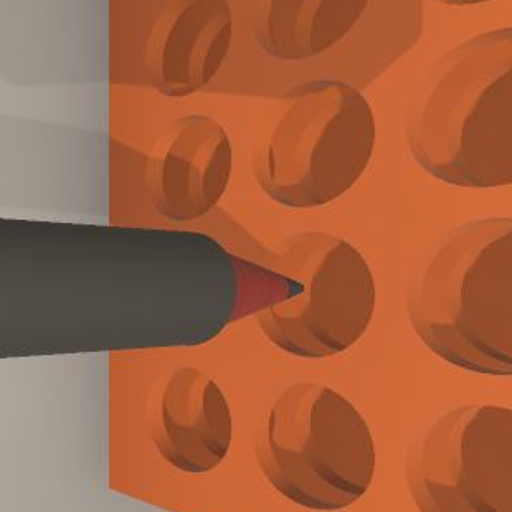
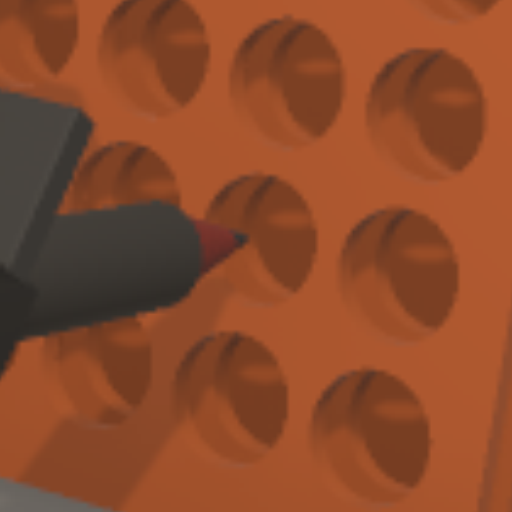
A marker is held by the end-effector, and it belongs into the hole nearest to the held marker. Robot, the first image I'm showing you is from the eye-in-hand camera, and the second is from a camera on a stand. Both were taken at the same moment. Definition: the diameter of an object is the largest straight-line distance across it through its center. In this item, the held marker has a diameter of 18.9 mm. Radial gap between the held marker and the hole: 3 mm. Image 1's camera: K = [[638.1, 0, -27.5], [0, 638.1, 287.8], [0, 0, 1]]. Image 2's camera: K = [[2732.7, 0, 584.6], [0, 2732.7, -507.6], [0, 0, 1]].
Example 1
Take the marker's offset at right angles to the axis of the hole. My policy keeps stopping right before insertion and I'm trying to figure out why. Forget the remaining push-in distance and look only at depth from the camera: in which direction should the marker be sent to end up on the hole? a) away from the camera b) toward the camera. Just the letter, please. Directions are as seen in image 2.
b

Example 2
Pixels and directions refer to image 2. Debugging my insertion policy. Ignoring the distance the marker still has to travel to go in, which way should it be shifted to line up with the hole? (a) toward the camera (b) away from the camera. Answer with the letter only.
a

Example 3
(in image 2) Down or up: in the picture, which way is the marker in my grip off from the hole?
up

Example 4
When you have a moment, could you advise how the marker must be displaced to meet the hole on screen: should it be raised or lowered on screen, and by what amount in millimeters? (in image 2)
Lowered, 0.8 mm

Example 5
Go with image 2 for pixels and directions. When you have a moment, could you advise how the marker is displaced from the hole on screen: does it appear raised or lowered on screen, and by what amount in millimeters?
Raised, 0.8 mm
